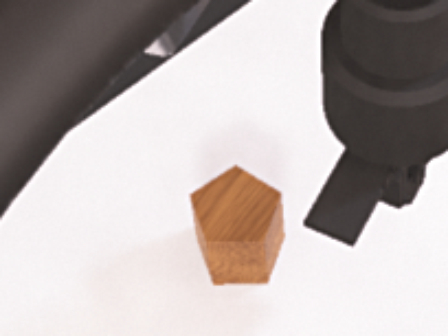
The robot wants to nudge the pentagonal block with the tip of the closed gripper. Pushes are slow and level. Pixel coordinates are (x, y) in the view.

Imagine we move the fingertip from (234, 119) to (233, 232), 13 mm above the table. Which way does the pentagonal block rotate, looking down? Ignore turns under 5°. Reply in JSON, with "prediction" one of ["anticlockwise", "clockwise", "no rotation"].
{"prediction": "no rotation"}
